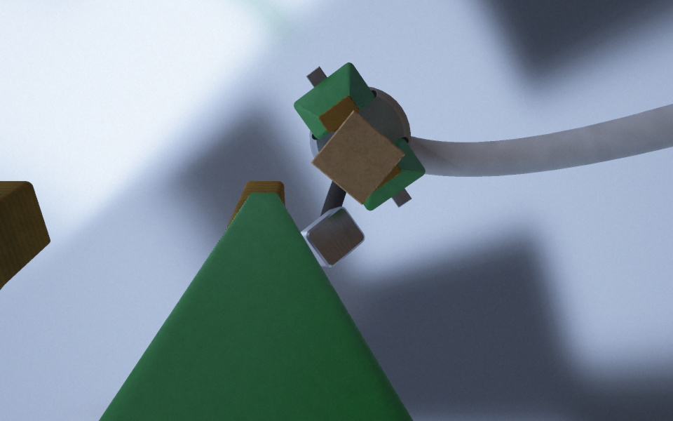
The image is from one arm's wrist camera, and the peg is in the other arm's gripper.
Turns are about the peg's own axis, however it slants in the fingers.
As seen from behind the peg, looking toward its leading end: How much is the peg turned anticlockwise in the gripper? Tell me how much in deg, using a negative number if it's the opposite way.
-15
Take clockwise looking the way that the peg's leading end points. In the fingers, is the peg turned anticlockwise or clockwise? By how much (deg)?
15 degrees clockwise
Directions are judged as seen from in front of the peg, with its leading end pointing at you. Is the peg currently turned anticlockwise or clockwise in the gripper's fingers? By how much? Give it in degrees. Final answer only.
15 degrees anticlockwise
